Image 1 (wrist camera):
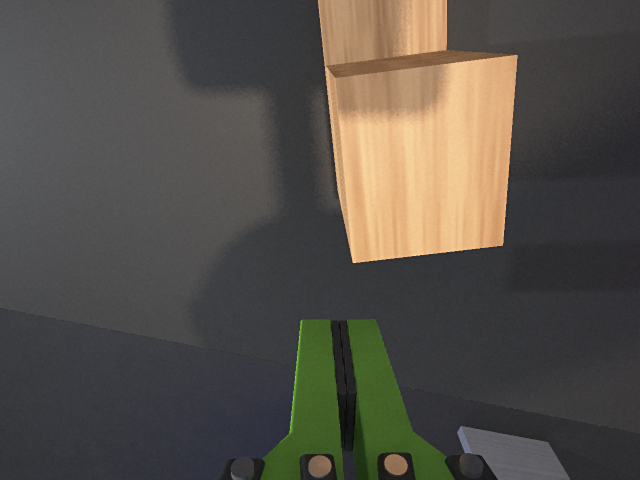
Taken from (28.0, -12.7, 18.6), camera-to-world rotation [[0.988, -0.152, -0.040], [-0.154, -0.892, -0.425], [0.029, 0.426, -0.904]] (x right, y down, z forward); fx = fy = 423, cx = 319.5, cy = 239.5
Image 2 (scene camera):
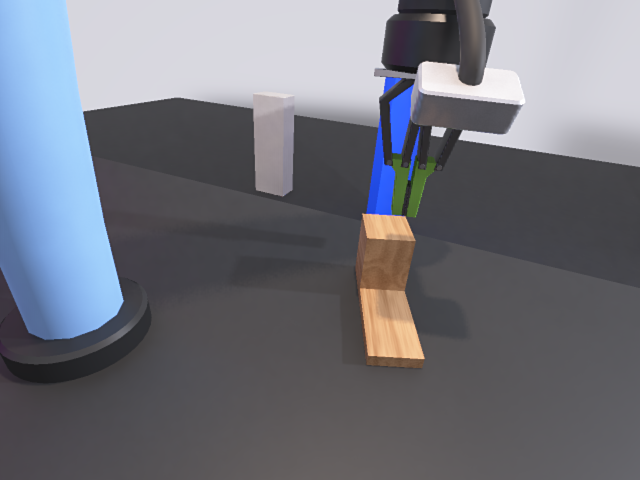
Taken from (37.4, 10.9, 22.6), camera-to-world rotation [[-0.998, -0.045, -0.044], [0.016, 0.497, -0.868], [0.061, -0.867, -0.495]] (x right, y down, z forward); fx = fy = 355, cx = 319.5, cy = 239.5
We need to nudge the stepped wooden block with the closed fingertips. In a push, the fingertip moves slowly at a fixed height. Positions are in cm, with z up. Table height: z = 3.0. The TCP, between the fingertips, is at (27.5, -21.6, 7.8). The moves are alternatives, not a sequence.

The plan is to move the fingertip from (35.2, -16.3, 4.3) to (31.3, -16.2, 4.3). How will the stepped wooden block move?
It slides, and turns clockwise by about 25° (seen from above).

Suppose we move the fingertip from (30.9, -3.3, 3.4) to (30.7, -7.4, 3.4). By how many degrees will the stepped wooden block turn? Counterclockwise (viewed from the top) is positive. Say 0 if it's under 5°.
0

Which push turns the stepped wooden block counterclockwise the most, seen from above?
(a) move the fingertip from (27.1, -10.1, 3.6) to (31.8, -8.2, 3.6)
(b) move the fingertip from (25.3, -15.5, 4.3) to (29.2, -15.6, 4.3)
(b)
